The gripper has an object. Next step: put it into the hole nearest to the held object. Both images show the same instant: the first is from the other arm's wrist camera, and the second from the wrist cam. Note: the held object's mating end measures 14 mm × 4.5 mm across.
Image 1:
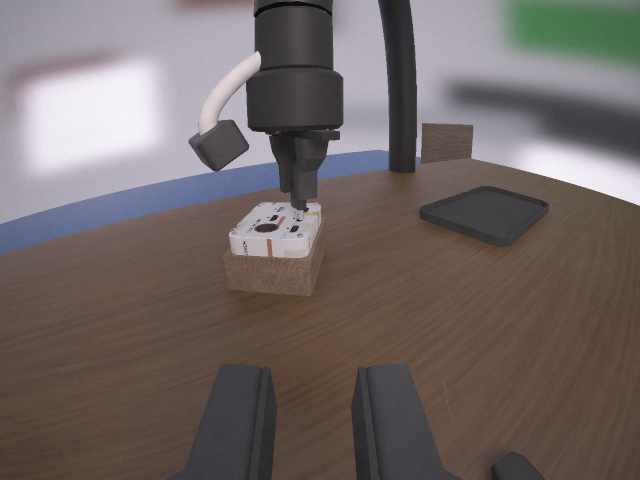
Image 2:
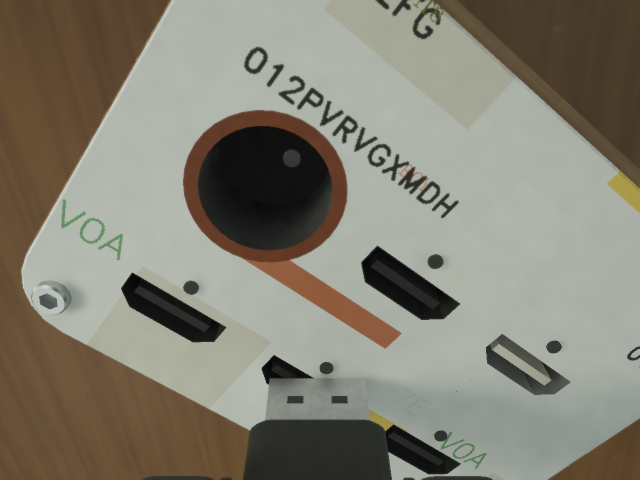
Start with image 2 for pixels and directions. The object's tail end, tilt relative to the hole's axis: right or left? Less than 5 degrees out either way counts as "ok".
ok
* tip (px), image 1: (298,217)
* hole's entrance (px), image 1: (300,218)
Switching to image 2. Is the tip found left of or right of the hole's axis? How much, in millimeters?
2.0 mm right
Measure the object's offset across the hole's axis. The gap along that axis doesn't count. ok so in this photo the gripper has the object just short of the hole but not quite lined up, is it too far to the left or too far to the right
too far to the right
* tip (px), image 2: (317,388)
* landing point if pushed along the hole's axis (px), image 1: (298,218)
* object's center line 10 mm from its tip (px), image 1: (298,206)
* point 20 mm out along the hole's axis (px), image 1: (299,195)
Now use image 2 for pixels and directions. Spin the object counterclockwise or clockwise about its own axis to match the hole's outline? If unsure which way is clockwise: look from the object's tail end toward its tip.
clockwise
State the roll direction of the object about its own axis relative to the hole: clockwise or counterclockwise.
counterclockwise
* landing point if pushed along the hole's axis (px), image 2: (317,387)
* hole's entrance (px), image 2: (304,388)
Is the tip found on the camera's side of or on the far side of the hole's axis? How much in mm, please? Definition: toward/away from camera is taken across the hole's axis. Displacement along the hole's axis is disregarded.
0.4 mm to the camera's side
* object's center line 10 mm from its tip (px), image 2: (317,445)
